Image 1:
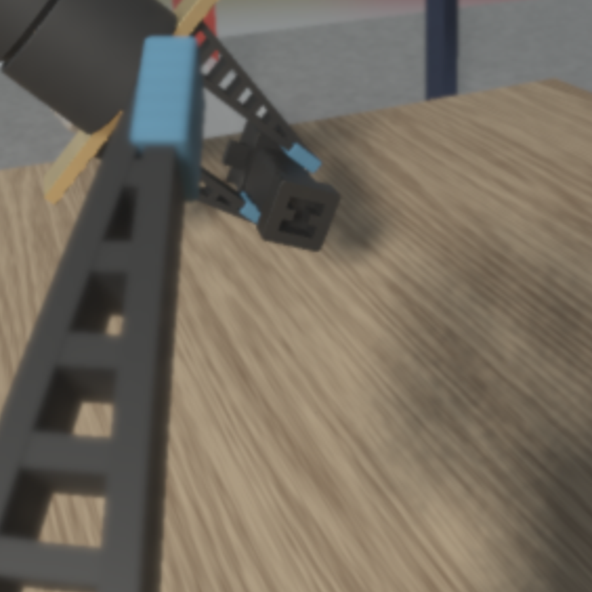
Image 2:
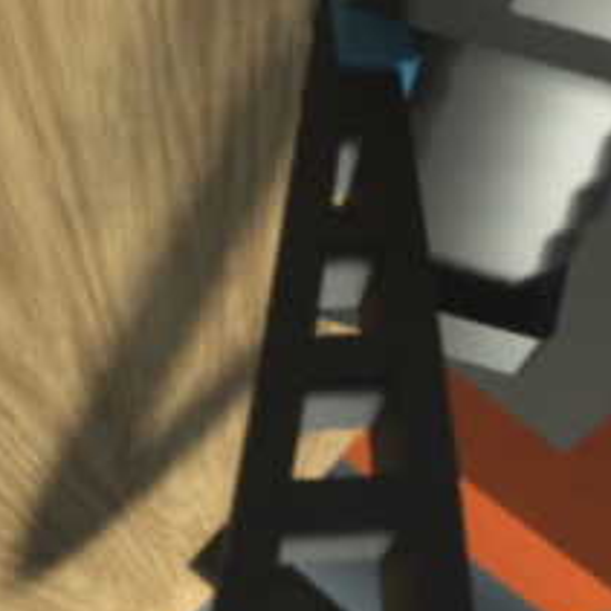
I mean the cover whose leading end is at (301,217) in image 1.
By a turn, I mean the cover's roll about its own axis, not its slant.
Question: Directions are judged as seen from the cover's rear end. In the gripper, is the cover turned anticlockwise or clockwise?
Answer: clockwise
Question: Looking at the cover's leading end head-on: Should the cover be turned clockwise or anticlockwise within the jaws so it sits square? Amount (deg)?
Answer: clockwise, 21°
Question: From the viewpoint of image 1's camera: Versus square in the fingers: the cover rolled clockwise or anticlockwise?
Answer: anticlockwise
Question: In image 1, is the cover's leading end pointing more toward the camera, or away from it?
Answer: toward
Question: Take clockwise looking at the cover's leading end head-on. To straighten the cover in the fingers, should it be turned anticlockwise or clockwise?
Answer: clockwise
